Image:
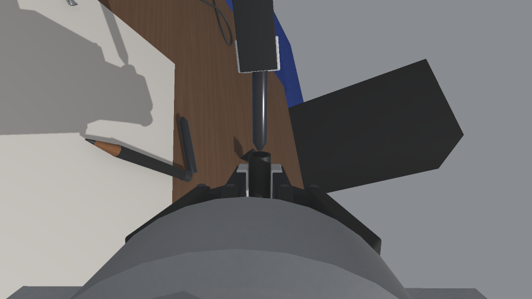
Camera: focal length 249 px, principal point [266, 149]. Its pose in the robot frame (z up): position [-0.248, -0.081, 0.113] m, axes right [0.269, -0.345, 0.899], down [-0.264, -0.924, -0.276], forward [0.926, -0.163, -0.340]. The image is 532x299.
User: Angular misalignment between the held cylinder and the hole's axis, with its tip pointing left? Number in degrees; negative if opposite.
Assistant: 0

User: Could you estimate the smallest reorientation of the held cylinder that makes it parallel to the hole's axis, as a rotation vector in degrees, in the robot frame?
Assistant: [0, 0, 0]

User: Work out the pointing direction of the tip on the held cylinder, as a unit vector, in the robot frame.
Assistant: [0.00, -0.93, -0.37]

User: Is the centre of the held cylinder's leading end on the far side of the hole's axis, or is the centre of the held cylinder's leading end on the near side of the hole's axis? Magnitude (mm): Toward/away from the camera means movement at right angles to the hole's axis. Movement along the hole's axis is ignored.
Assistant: Hard to tell from this view: probably between 8 mm to the near side and 2 mm to the far side. I'd look again from closer, or from another side.

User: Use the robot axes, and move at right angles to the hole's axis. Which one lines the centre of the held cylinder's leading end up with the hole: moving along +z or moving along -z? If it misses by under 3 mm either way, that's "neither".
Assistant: neither

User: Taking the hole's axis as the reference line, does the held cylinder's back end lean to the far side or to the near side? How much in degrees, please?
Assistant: 0 degrees

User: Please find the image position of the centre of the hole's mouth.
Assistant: [259, 154]

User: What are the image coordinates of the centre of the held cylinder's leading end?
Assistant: [259, 150]

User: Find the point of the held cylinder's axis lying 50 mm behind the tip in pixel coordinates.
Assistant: [259, 73]

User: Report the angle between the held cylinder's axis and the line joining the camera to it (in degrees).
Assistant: 74 degrees

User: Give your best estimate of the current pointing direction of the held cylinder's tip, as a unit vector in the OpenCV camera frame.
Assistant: [-0.01, 0.96, 0.28]

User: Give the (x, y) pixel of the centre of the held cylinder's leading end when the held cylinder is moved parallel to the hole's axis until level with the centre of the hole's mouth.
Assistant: [259, 154]

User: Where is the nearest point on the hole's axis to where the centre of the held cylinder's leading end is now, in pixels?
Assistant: [259, 150]
